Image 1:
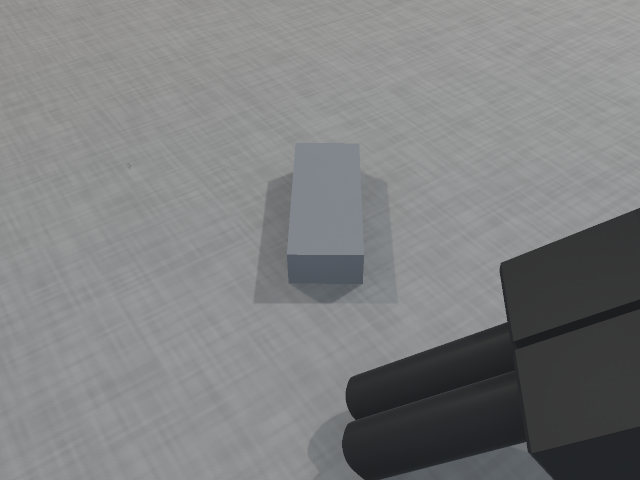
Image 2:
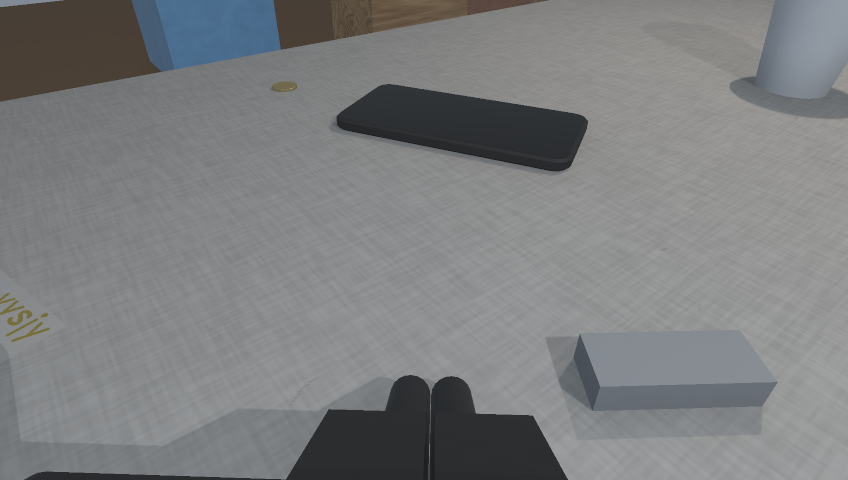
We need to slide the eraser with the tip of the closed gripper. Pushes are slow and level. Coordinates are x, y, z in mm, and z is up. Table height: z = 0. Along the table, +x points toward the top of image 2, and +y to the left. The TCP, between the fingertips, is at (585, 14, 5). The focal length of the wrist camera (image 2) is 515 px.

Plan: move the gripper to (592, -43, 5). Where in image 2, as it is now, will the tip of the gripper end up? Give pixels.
(597, 380)

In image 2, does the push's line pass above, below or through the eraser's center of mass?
Through it

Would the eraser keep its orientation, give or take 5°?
Yes.
